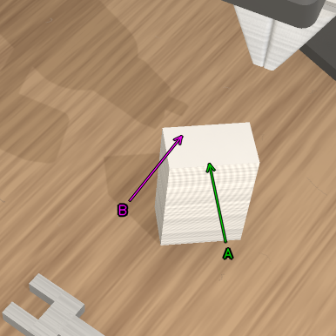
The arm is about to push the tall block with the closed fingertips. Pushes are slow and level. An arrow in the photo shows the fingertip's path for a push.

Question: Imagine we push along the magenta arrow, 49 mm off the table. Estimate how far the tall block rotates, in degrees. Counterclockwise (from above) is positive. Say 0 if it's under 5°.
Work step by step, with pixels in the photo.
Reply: The push goes from (129, 200) to (181, 136).
In the photo, it goes mostly up.
The center of mass is at (203, 186). Projected to the push's height, it's at (204, 178).
The push's line passes left of the center of mass.
Pushing up, left of the center of mass, turns it clockwise.
Answer: -62
